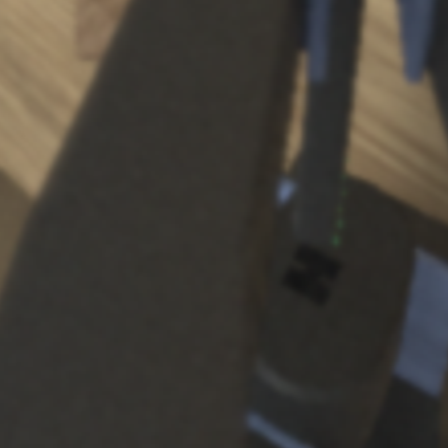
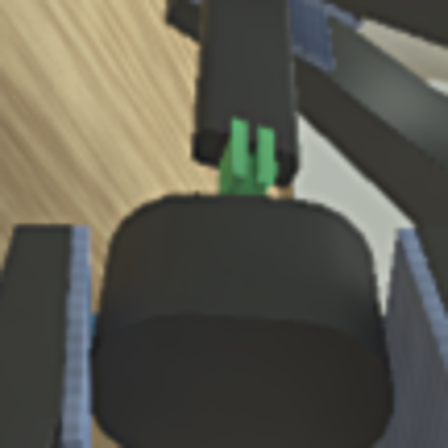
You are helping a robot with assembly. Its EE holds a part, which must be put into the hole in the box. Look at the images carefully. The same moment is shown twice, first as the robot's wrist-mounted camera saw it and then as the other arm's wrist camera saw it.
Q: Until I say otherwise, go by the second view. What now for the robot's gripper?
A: Turn the part 16° clockwise, as seen from its tail end. Then guide it straight in.
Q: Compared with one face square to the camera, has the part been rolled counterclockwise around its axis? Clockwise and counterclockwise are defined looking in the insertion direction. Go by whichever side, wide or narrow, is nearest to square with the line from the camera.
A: Yes
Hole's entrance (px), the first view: [312, 273]
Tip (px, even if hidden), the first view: [317, 223]
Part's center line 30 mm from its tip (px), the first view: [338, 23]
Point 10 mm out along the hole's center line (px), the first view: [317, 217]
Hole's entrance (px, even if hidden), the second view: [248, 250]
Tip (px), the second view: [245, 193]
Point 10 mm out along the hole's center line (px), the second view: [248, 184]
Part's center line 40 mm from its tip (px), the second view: [245, 6]
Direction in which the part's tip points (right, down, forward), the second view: [-0.09, 0.49, -0.87]
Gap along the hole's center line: 0.9 cm
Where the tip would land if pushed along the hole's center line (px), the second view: [245, 250]
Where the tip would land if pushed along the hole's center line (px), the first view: [313, 271]
